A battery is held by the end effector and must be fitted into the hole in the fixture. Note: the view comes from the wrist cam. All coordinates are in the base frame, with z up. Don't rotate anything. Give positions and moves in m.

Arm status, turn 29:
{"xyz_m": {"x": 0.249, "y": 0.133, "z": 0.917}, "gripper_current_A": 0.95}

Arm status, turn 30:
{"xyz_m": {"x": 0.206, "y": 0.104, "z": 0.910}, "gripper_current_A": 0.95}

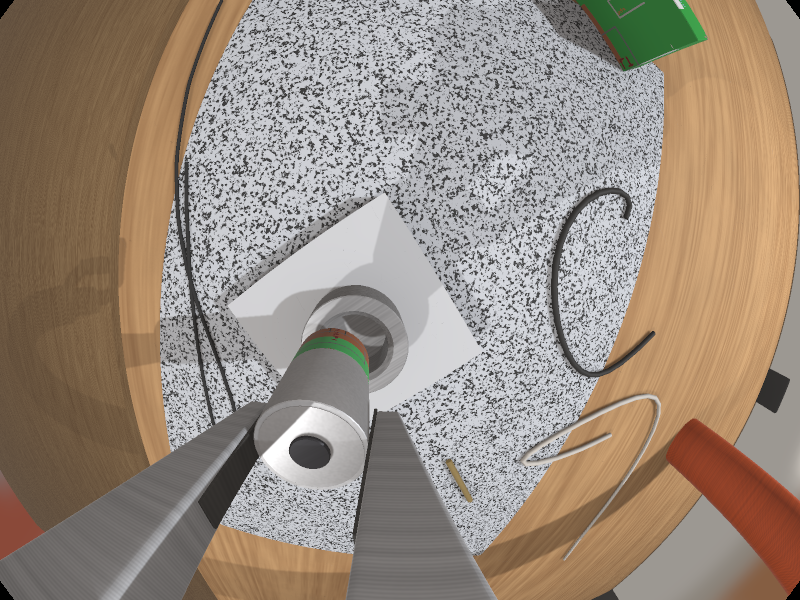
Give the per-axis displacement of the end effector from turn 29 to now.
{"x": -0.043, "y": -0.029, "z": -0.007}
